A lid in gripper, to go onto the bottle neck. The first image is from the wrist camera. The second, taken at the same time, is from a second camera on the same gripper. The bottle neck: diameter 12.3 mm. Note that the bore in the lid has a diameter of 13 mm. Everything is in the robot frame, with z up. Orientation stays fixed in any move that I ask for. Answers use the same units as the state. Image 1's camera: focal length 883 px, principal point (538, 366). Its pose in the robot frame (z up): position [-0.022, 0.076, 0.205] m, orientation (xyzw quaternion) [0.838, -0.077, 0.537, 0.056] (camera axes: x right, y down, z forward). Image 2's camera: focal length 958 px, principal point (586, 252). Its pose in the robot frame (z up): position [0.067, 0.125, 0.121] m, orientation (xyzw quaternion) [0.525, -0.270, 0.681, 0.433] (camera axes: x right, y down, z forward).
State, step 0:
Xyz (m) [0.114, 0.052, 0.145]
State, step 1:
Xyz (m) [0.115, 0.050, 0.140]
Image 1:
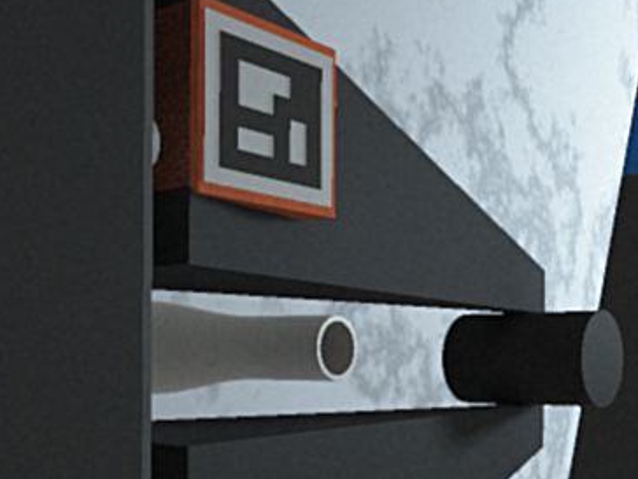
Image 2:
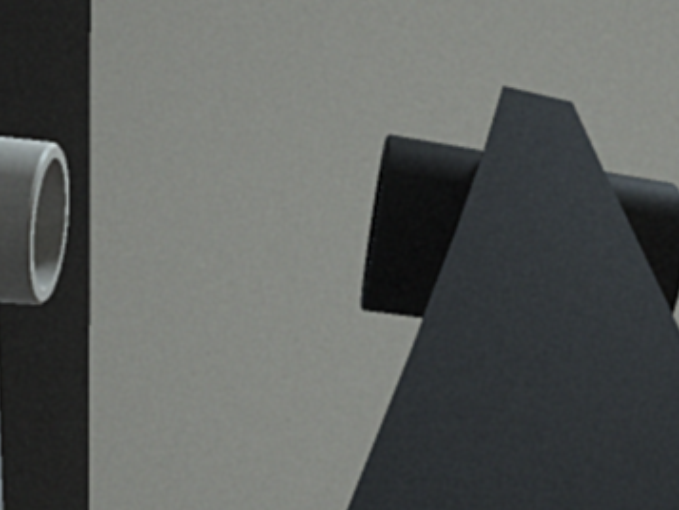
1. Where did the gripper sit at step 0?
[0.114, 0.052, 0.145]
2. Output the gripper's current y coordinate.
0.050 m
